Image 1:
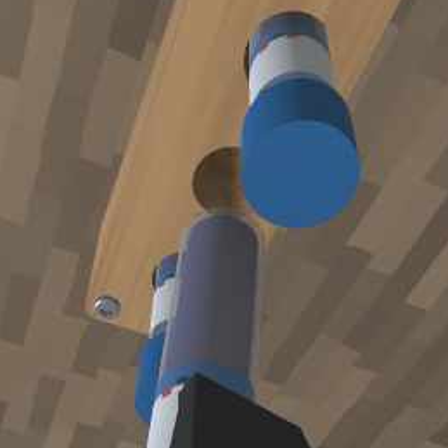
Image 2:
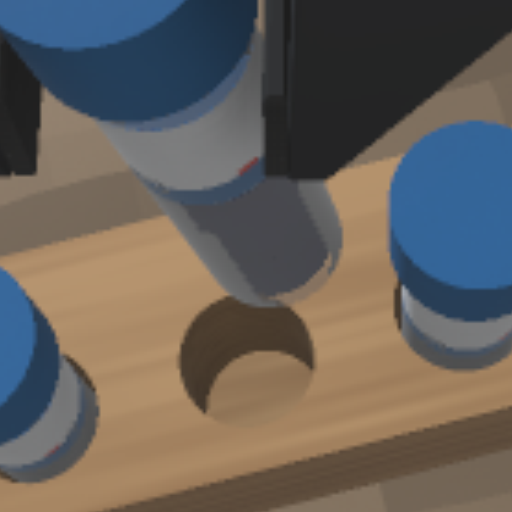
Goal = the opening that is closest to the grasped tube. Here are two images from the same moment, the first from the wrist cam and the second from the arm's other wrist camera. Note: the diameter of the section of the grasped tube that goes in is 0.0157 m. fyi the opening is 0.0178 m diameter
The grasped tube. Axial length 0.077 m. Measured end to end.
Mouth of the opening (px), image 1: [231, 184]
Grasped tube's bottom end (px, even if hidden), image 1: [223, 238]
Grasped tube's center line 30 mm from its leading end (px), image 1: [210, 357]
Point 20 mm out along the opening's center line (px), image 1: [231, 236]
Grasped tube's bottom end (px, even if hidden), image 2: [274, 242]
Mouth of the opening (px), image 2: [246, 359]
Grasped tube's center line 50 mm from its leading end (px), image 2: [176, 73]
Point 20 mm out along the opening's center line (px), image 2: [232, 322]
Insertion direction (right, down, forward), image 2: [0.08, 0.38, 0.92]
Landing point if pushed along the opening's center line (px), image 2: [291, 313]
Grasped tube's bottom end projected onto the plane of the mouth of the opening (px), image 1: [225, 149]
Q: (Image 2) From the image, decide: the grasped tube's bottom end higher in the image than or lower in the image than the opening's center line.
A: Higher
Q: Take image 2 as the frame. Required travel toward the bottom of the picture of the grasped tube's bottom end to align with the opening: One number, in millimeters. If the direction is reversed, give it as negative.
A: +6.0
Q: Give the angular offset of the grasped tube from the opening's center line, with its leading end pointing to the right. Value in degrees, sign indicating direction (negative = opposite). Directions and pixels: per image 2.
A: +6
